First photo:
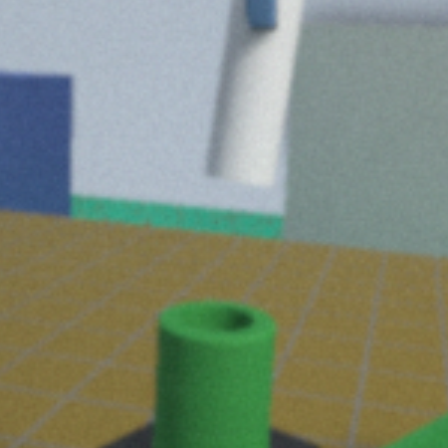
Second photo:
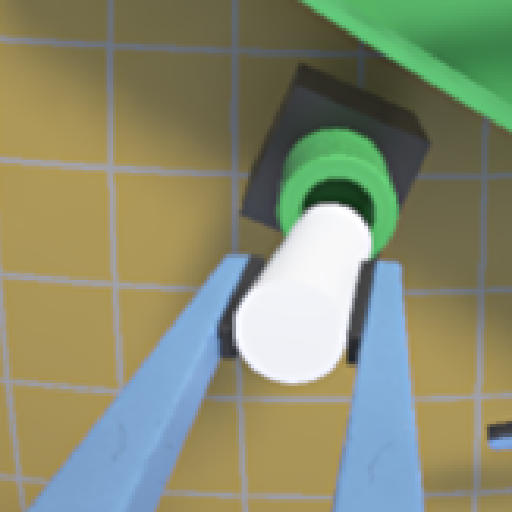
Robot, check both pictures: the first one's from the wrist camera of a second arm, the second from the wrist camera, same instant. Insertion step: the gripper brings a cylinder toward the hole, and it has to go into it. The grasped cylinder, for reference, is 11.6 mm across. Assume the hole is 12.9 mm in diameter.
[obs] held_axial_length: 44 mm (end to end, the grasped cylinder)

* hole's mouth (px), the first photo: (217, 318)
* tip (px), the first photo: (238, 180)
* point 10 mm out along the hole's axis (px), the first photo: (220, 261)
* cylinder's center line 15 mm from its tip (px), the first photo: (252, 90)
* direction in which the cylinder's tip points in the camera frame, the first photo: [-0.16, 0.98, 0.07]
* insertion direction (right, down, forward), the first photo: [-0.05, 0.99, 0.16]
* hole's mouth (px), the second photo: (337, 213)
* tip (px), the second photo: (330, 243)
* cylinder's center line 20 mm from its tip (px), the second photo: (315, 276)
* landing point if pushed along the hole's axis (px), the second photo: (328, 202)
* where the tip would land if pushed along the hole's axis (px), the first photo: (230, 316)
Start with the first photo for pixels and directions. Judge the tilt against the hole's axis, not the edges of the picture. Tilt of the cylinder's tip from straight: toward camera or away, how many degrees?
Toward, 5°
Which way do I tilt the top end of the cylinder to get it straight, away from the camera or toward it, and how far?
Toward the camera, 5 degrees
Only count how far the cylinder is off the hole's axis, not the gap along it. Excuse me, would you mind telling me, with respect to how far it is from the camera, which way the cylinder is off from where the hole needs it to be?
Too far from the camera
